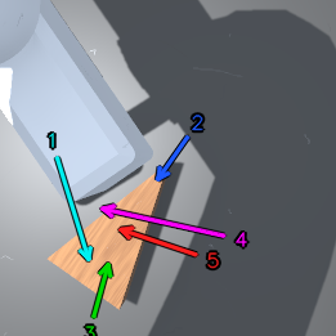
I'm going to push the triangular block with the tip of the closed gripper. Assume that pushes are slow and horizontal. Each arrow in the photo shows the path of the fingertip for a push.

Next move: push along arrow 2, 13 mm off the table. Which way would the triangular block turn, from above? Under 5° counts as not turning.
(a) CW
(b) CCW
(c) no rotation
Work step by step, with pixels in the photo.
The push goes from (187, 137) to (158, 178).
In the photo, it goes mostly down.
The center of mass is at (115, 240).
The push's line passes through the center of mass.
Pushing down, through the center of mass, slides it with almost no turn.
Answer: c
